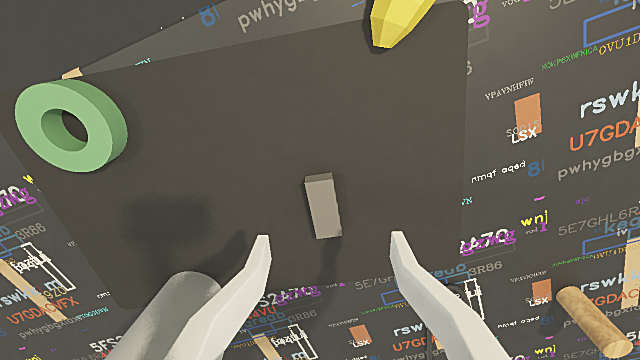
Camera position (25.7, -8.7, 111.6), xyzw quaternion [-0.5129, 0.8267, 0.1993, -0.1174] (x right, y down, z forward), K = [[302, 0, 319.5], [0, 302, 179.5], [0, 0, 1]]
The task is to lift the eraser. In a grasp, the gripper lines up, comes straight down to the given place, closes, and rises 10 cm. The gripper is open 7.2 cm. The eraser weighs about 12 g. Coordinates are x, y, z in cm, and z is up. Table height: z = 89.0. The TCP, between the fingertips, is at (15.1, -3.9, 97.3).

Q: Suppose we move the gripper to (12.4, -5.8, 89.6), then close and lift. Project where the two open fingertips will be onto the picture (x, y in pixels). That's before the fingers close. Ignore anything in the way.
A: (319, 202) and (405, 200)

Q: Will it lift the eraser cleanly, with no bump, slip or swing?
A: No.

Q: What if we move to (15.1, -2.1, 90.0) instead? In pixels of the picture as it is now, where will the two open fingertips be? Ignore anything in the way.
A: (264, 198) and (351, 195)

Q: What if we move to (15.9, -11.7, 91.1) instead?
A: (370, 145) and (472, 142)
